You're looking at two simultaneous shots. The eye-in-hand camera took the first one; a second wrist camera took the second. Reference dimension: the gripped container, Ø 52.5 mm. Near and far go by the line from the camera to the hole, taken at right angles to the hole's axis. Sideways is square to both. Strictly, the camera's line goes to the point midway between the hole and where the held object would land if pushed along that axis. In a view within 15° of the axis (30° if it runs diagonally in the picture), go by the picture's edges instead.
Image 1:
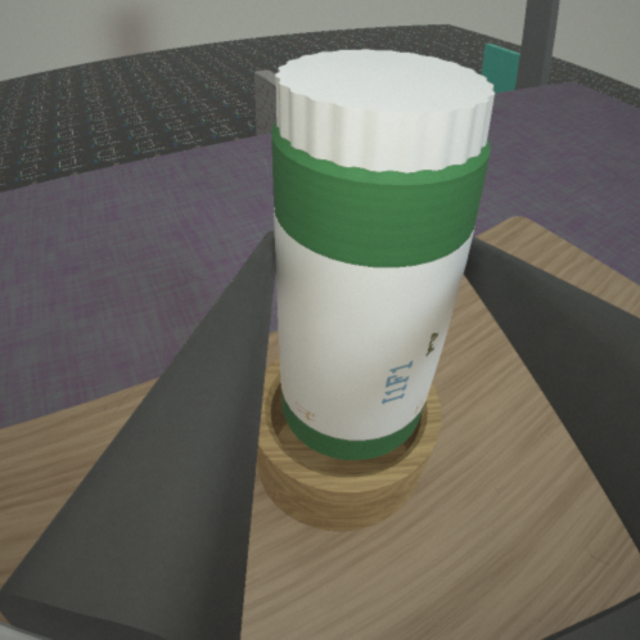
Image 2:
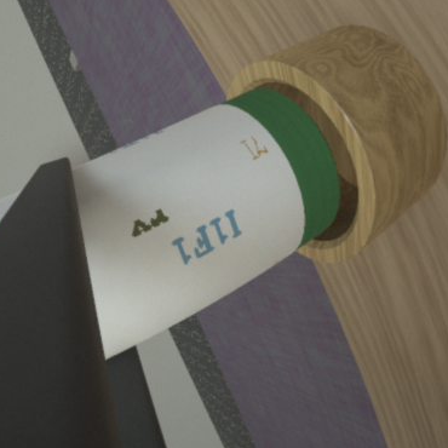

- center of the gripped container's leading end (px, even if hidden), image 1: [351, 403]
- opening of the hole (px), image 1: [347, 406]
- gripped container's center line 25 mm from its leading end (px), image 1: [357, 362]
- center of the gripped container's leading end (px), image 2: [285, 161]
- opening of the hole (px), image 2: [289, 167]
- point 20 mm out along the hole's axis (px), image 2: [242, 193]
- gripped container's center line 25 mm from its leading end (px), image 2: [226, 194]
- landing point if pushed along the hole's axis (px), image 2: [285, 161]
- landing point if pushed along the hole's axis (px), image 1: [351, 403]
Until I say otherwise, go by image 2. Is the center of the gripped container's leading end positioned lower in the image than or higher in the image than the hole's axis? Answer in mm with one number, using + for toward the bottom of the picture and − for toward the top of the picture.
-2.3
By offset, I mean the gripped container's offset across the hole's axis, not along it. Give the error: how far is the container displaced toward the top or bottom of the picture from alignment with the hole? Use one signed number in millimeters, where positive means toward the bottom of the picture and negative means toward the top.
-2.3 mm
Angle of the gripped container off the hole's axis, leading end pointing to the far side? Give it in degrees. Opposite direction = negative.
0.1
